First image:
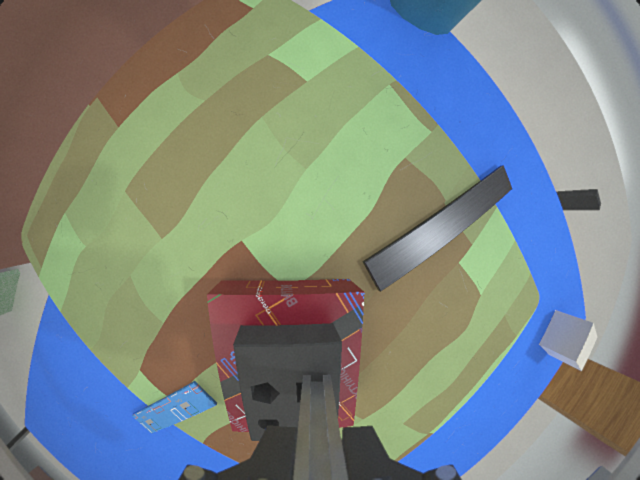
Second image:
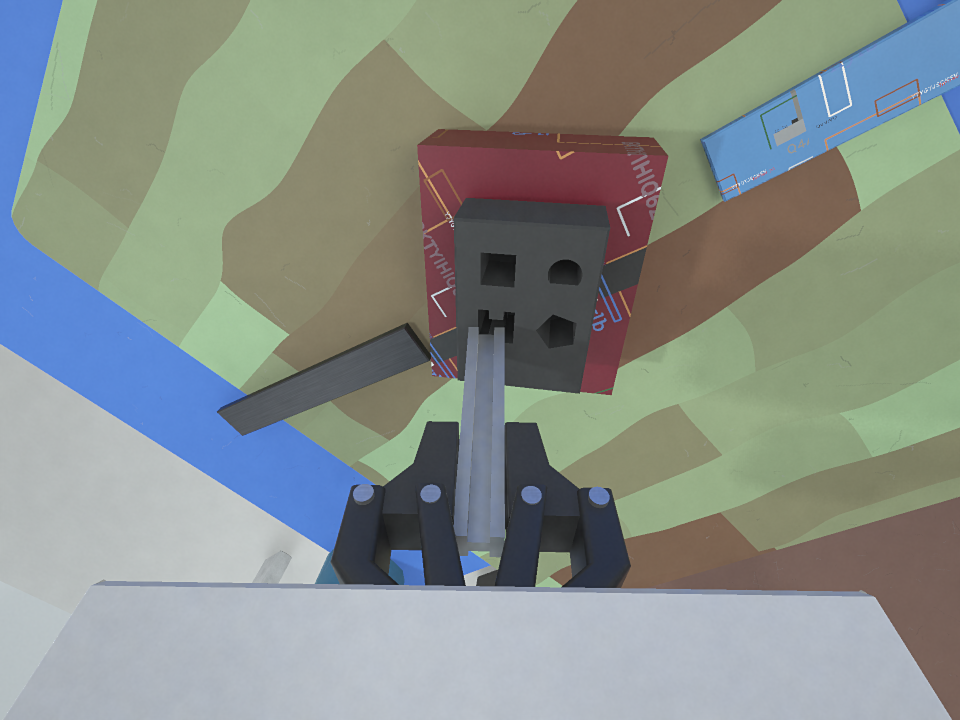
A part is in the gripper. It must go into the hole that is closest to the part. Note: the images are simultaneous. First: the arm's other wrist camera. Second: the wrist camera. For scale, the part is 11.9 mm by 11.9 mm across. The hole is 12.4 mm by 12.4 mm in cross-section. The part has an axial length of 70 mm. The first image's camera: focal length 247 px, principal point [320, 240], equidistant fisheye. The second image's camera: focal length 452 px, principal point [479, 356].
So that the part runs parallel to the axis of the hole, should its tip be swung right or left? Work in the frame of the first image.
Left
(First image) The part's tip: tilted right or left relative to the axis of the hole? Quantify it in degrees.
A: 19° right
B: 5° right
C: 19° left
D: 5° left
B
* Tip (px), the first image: [317, 386]
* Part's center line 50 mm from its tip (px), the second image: [481, 469]
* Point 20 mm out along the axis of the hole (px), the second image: [487, 361]
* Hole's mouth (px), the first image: [310, 392]
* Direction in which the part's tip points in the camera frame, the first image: [-0.02, 0.10, 0.99]
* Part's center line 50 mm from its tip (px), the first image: [319, 465]
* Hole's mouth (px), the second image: [495, 326]
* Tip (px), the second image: [486, 340]
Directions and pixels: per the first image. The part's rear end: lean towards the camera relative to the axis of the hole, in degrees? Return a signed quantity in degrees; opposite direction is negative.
11
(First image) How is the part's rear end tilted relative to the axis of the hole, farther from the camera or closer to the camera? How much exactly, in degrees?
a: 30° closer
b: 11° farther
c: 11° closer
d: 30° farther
c
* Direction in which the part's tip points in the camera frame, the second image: [0.04, -0.72, 0.70]
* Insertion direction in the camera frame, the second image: [0.16, -0.58, 0.80]
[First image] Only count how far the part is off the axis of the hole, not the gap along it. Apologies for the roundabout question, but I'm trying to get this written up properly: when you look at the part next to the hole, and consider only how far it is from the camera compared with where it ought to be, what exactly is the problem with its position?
It's too close to the camera
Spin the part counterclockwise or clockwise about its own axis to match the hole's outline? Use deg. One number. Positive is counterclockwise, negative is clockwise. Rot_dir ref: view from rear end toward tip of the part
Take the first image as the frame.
0
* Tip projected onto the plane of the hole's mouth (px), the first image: [316, 384]
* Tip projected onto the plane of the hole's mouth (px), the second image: [487, 337]
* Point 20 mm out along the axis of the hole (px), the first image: [316, 421]
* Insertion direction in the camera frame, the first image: [-0.15, -0.07, 0.99]
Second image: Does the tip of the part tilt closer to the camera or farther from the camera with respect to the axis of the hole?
Closer
